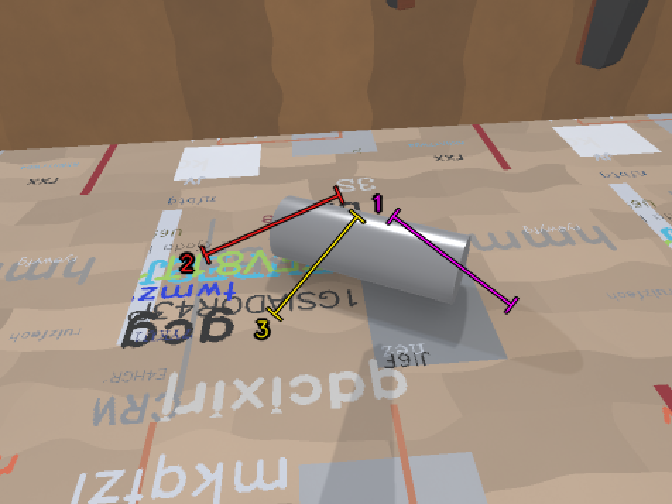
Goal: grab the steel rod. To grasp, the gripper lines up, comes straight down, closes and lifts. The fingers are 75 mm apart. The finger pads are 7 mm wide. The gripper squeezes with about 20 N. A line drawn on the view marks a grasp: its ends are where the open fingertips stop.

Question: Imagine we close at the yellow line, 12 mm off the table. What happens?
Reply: It's held firmly, and lifts cleanly.
